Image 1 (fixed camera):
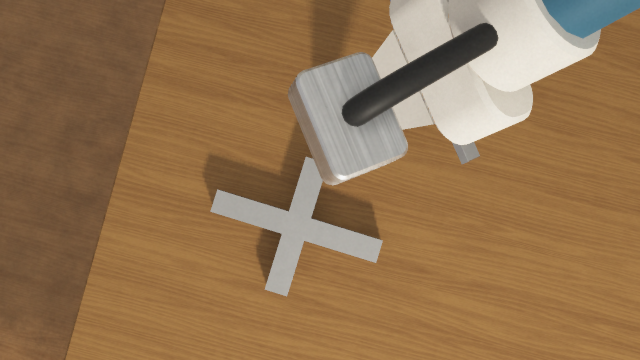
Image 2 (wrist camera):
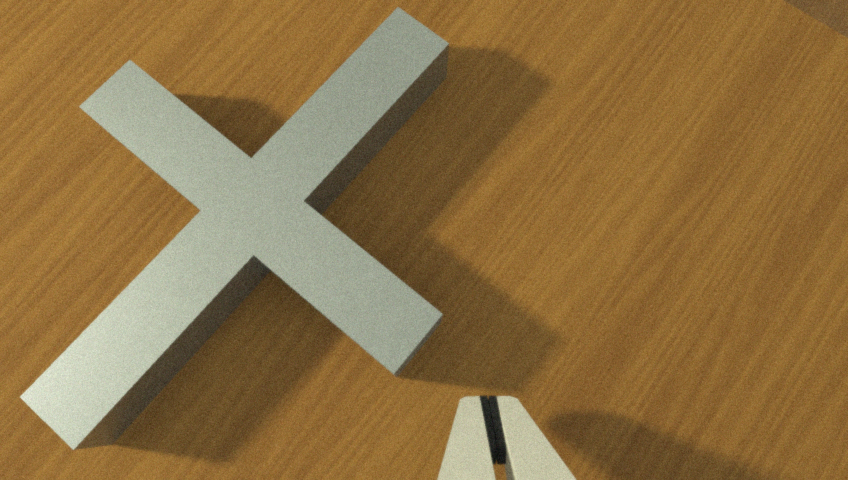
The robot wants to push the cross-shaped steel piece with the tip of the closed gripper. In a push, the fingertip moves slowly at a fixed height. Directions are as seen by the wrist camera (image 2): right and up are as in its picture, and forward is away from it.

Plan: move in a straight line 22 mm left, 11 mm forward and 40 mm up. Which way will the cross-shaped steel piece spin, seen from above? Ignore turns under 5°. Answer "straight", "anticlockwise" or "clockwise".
anticlockwise

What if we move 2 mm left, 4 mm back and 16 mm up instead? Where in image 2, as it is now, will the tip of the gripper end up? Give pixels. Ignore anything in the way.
[482, 335]
